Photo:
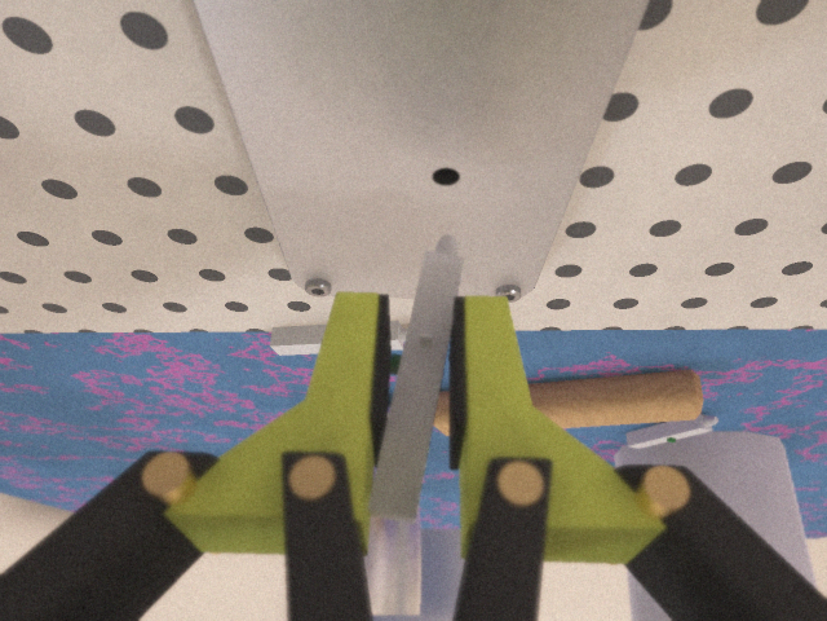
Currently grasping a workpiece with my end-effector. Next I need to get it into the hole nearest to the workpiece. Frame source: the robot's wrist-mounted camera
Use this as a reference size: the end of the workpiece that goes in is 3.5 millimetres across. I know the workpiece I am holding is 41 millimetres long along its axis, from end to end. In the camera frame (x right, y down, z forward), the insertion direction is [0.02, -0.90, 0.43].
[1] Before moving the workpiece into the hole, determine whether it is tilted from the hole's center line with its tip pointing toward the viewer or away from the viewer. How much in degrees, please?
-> 0 deg
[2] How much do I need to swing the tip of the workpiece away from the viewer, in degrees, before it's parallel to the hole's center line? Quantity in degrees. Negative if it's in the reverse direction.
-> 0
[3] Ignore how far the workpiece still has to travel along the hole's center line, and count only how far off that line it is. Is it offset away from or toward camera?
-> Away
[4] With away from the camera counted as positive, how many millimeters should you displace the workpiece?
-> -1.5 mm
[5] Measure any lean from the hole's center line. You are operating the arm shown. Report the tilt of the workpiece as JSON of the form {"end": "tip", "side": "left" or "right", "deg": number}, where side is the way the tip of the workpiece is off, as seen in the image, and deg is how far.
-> {"end": "tip", "side": "right", "deg": 10}
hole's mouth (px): (445,177)
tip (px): (449,238)
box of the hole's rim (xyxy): [433, 168, 458, 185]
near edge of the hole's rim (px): (446,168)
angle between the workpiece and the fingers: 15 deg
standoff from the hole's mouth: 10.5 mm
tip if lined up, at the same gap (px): (445,233)
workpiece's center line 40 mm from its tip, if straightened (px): (447,513)
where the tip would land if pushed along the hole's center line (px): (449,182)
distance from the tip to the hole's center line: 1.6 mm
